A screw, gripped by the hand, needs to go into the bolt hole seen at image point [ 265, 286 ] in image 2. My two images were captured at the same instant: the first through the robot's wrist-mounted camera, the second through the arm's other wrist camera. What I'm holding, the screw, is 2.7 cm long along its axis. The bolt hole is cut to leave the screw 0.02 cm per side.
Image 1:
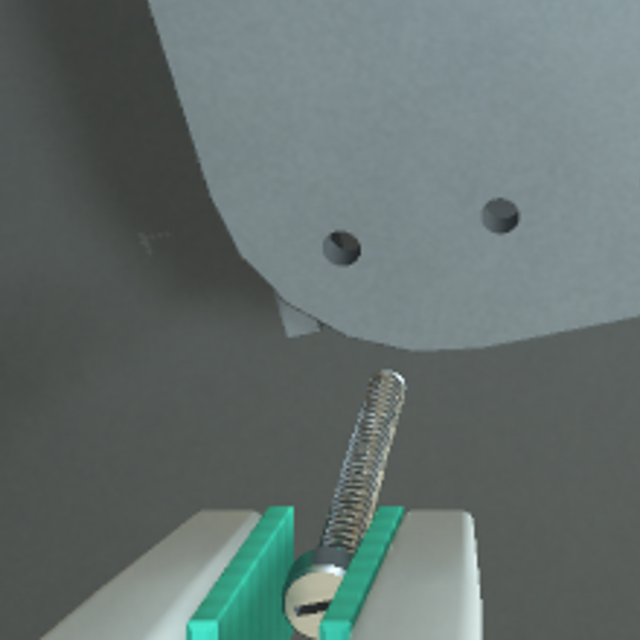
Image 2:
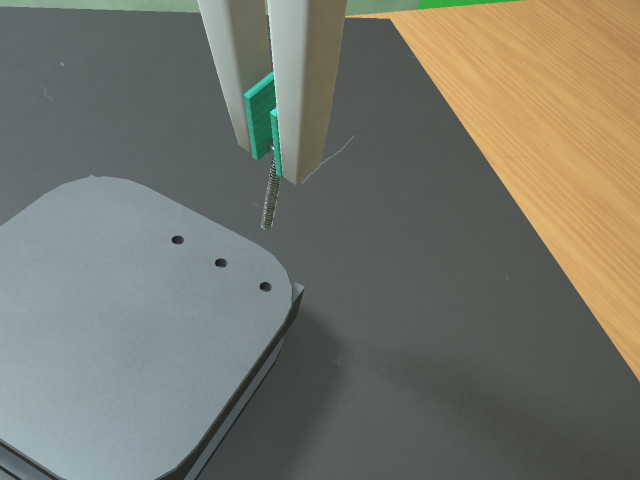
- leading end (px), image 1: (387, 385)
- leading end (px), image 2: (266, 226)
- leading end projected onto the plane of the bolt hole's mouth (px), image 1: (414, 289)
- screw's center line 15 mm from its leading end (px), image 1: (356, 495)
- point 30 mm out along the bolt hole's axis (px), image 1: (268, 439)

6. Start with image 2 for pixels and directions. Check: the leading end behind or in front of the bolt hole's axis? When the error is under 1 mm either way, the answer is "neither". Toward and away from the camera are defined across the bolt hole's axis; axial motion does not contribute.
behind

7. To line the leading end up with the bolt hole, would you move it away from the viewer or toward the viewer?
toward

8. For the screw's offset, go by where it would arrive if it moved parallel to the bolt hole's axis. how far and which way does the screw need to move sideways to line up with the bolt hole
2.8 mm right

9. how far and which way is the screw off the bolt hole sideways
2.8 mm left
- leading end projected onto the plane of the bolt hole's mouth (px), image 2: (259, 266)
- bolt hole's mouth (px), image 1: (341, 248)
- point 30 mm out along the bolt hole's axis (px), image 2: (281, 207)
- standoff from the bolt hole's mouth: 16.0 mm
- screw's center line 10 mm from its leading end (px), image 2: (271, 197)
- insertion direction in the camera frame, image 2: [-0.18, 0.67, 0.72]
